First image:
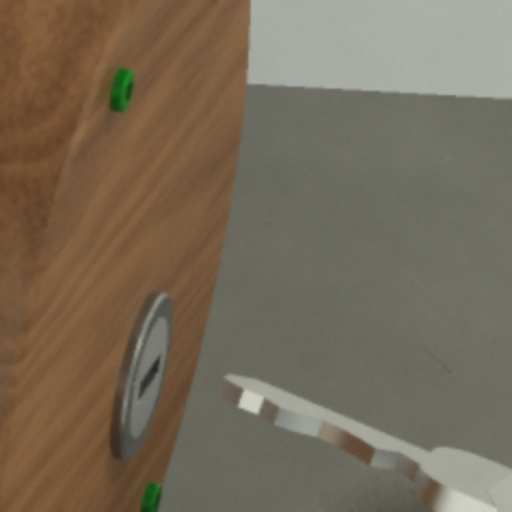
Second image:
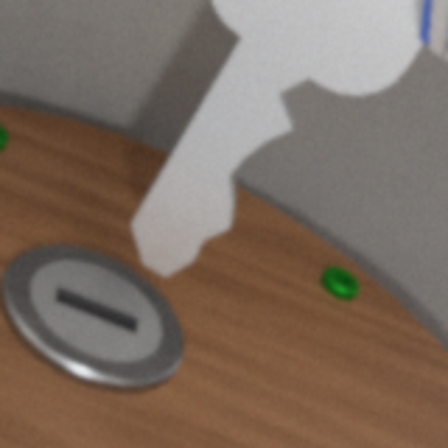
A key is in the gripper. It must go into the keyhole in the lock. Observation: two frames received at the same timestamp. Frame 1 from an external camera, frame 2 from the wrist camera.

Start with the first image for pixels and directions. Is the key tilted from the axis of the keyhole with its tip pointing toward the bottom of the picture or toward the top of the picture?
up

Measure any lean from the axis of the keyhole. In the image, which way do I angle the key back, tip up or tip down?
Tip down

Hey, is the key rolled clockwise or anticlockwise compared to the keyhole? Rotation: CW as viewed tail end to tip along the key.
clockwise

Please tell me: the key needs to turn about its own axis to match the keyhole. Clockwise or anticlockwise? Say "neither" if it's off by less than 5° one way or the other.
anticlockwise

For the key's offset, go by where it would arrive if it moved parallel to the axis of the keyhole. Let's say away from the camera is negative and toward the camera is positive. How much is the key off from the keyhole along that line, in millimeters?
+3.4 mm

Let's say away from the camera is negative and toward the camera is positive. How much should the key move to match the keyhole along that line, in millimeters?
-3.4 mm

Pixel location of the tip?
(223, 384)

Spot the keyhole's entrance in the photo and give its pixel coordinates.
(149, 377)

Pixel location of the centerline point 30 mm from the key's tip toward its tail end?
(459, 483)

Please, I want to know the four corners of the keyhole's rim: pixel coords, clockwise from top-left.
(160, 352), (157, 372), (137, 403), (139, 382)

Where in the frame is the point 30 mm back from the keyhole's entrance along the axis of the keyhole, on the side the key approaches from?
(392, 436)

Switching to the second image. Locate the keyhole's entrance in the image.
(96, 310)

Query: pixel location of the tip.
(156, 266)

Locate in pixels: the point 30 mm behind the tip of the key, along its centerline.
(307, 17)

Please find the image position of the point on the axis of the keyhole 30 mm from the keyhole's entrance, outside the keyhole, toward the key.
(226, 84)

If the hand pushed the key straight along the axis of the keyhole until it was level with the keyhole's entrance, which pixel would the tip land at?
(116, 334)

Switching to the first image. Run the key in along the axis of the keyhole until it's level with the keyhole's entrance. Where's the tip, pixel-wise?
(146, 365)

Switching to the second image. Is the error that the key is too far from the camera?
No

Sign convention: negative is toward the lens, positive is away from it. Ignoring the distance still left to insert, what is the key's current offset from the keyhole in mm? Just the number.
-2.0
